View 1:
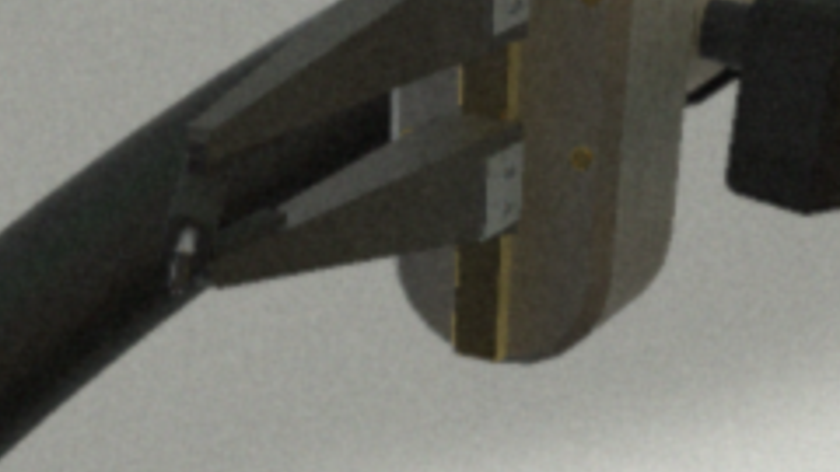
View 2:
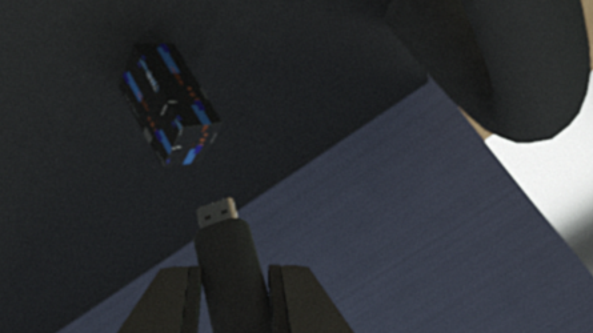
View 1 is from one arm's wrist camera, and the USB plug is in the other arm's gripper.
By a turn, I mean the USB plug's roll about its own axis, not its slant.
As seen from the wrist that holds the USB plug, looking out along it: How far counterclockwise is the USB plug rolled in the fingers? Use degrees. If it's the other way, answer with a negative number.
+16
